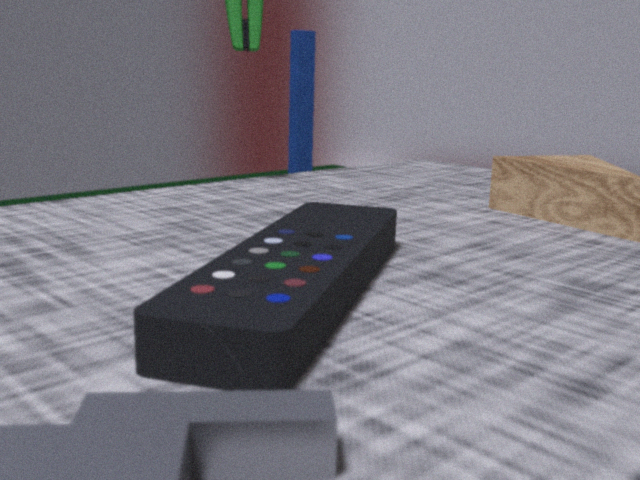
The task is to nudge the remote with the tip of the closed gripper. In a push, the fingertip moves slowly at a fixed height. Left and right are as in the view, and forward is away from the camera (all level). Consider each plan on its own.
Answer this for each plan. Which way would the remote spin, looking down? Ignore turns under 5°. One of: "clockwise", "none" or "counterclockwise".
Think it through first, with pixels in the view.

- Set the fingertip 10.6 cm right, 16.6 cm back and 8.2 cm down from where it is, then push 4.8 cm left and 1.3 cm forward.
Center of mass: (299, 269)
Path: (440, 236) to (336, 227)
Looking along the push, its line passes 7.5 cm right of the center of mass.
Pushing on the right turns it counterclockwise.
Answer: counterclockwise

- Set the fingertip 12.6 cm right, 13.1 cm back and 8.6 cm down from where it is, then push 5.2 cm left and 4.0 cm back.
Center of mass: (299, 269)
Path: (467, 227) to (370, 244)
Looking along the push, its line passes 2.6 cm right of the center of mass.
Pushing on the right turns it counterclockwise.
Answer: counterclockwise
